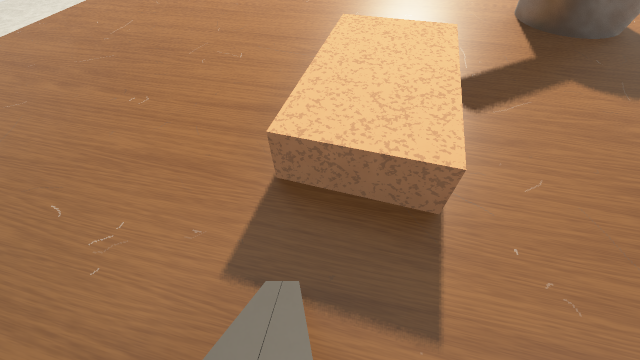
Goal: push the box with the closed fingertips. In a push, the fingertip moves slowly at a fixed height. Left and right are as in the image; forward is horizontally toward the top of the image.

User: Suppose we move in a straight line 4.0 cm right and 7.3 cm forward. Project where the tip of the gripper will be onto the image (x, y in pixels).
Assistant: (363, 158)

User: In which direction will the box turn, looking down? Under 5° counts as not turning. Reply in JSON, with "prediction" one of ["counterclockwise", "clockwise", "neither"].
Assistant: {"prediction": "neither"}

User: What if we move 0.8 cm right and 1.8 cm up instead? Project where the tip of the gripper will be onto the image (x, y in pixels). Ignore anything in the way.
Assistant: (300, 273)
